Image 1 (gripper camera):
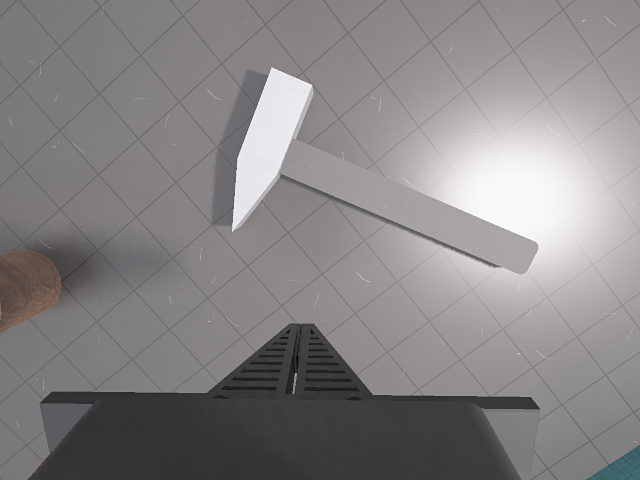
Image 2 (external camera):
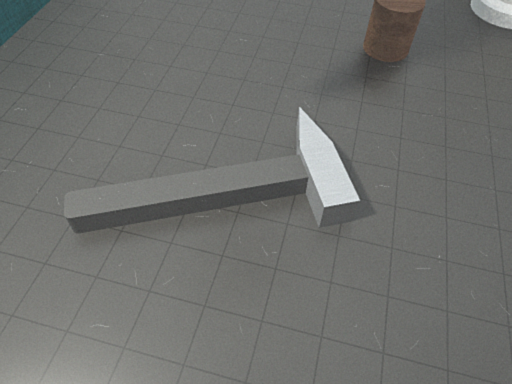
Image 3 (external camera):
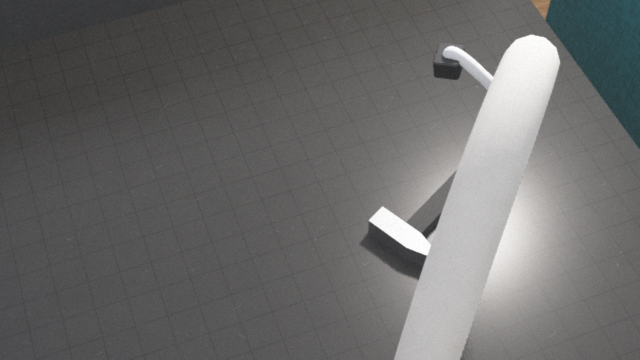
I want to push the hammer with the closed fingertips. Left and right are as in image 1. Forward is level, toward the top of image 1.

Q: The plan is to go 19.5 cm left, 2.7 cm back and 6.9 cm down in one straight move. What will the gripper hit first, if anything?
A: Nothing
